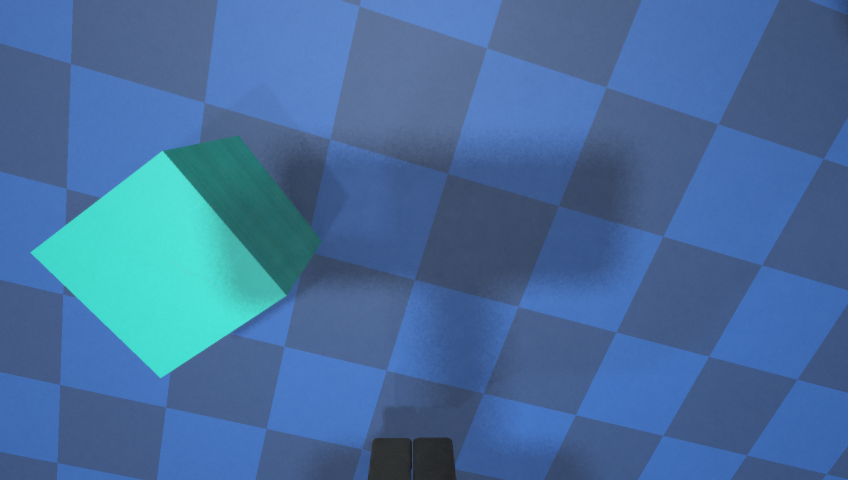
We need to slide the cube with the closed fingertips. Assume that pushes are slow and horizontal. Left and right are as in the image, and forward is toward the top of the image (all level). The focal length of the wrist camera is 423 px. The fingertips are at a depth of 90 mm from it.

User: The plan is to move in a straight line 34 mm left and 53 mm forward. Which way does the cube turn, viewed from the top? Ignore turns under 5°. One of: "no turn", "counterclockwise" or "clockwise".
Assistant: counterclockwise
